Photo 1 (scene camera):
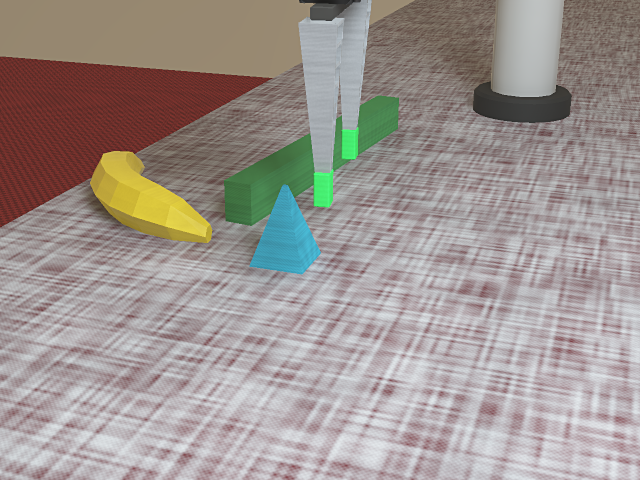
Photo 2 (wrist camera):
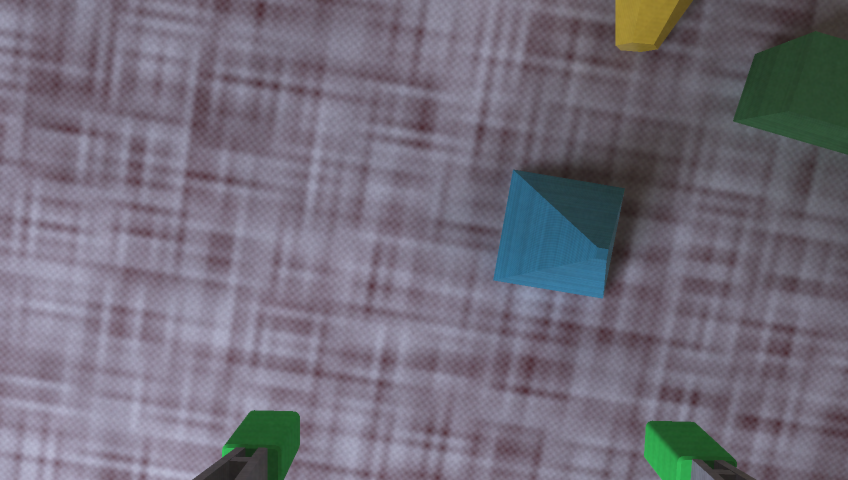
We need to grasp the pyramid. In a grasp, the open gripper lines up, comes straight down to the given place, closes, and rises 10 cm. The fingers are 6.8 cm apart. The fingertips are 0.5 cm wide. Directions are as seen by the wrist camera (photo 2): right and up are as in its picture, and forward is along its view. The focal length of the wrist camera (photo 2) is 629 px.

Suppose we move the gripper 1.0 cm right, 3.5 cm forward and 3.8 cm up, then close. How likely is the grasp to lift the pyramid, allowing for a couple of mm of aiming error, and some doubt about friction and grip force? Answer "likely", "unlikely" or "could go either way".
likely

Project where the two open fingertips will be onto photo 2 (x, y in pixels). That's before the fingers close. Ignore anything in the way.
(368, 237) and (636, 244)

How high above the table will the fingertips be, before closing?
2.3 cm
